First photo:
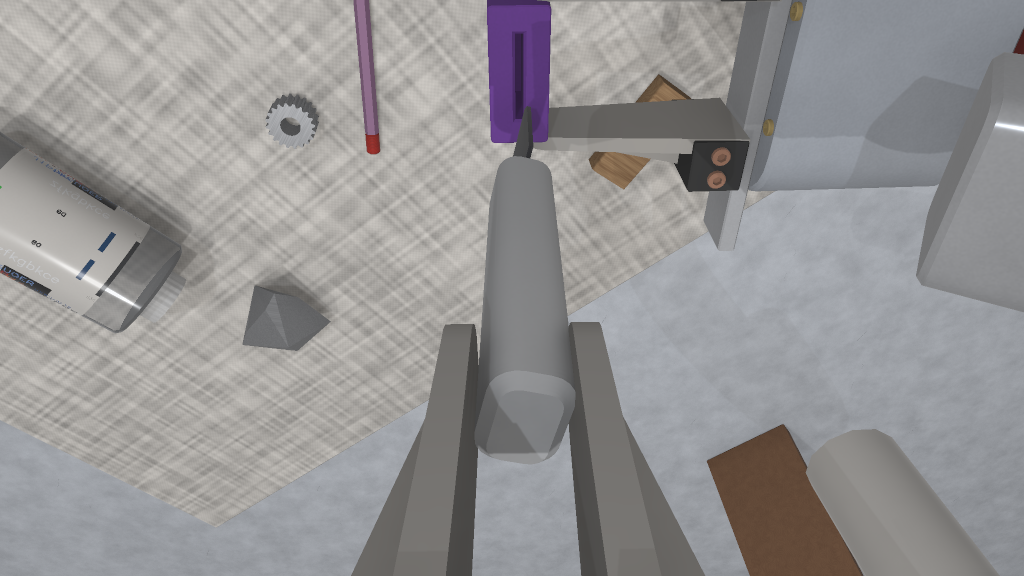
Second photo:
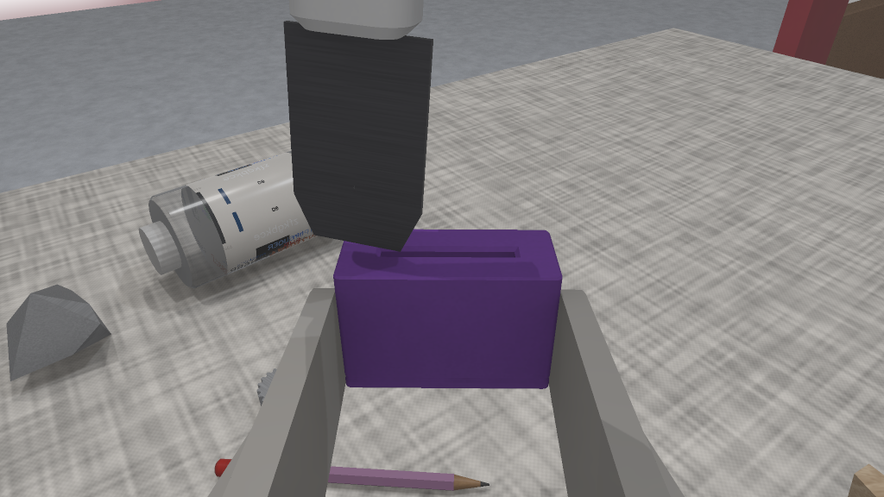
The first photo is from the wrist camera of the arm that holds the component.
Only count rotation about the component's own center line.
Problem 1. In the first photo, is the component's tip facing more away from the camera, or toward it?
away
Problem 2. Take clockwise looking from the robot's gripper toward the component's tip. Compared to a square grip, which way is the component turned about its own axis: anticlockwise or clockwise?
clockwise
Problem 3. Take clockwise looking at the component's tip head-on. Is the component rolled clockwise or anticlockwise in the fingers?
anticlockwise
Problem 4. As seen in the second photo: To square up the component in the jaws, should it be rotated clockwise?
no
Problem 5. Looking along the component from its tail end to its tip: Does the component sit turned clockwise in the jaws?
yes
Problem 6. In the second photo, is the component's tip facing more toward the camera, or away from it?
away
